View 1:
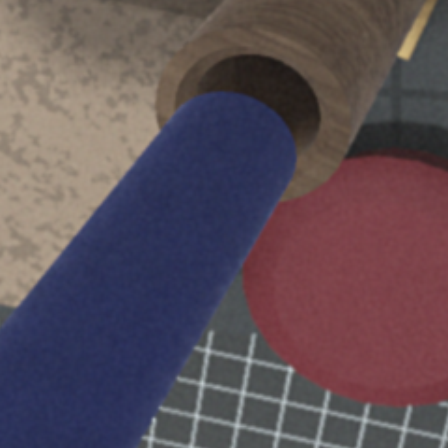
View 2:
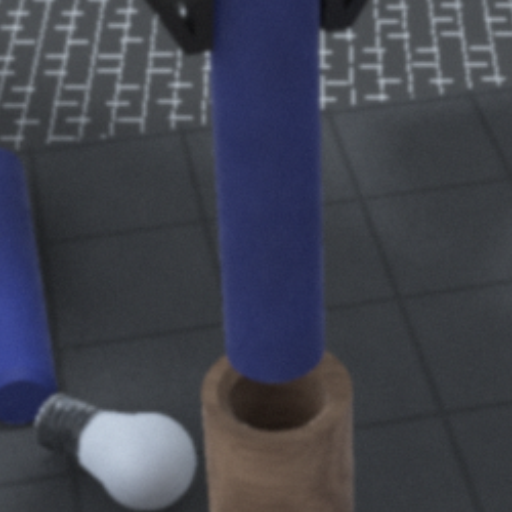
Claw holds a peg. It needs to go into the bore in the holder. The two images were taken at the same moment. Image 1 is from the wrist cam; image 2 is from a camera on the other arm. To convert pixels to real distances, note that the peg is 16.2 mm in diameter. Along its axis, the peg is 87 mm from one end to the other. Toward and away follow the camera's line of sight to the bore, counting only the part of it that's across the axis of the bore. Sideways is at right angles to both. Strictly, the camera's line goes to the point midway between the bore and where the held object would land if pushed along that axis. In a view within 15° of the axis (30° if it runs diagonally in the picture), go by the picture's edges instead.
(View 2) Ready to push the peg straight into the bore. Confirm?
Yes. It's lined up and straight, so push it straight in.
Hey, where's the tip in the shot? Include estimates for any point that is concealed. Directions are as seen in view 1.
[235, 143]
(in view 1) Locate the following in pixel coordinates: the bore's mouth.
[253, 117]
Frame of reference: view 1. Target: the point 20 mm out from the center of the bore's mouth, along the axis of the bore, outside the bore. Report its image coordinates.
[200, 194]
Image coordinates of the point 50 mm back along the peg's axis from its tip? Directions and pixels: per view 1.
[62, 395]
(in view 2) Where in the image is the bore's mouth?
[276, 389]
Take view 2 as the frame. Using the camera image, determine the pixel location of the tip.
[275, 357]
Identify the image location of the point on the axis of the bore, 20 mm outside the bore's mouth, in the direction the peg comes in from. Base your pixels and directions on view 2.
[273, 297]
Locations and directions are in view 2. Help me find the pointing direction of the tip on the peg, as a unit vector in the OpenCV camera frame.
[0.00, 0.82, 0.58]
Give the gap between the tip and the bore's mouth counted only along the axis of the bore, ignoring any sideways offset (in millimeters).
7.1 mm
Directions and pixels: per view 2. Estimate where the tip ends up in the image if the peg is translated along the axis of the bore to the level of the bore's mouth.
[277, 389]
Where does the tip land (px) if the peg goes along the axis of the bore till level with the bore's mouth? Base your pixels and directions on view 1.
[253, 118]
